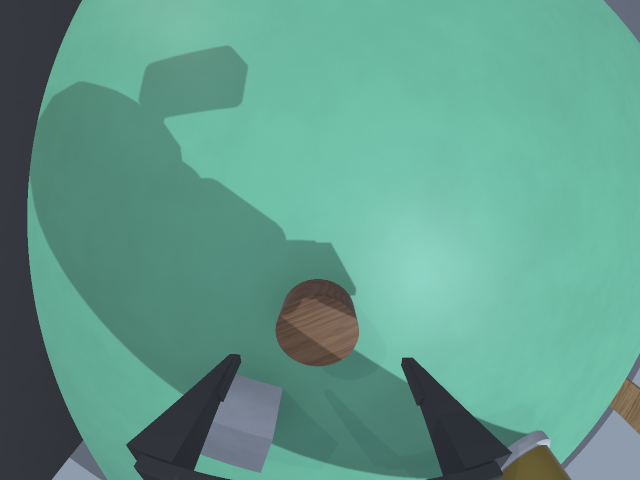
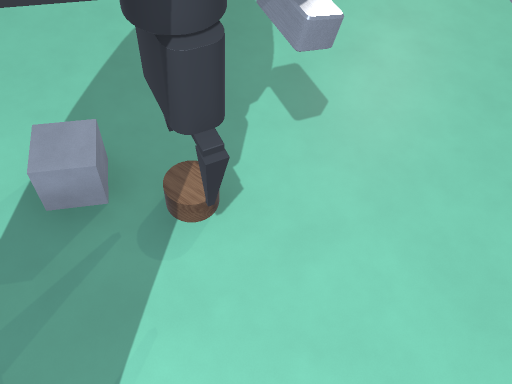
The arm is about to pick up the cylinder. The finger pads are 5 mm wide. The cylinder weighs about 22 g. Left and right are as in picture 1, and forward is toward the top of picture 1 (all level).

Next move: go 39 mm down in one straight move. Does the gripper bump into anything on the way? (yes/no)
no
